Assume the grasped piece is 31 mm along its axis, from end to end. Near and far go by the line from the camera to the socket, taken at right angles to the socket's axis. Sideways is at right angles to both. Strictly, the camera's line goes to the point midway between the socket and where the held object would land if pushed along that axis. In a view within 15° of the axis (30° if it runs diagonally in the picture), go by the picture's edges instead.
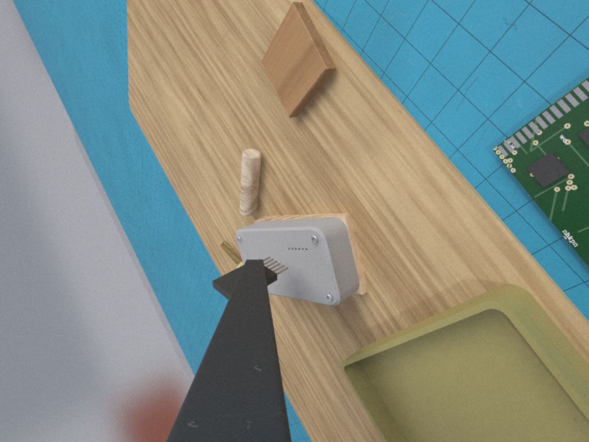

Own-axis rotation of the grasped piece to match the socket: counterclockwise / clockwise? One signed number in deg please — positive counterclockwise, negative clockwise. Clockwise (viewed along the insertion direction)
+21
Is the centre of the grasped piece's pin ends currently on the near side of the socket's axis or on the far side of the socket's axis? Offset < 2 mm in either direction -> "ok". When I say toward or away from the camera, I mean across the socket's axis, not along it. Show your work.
Tip at [278, 262], socket at [297, 249]
Gap along the axis ≈ 10.7 mm
Pushed straight in, it lands at [294, 254]
Its miss has a component of 4.7 px to the far side
Scale that way ≈ 1.26 px/mm
Offset = 4.7 / 1.26 = 3.7 mm
Answer: far side
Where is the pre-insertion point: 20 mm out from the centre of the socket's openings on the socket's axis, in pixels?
[266, 264]
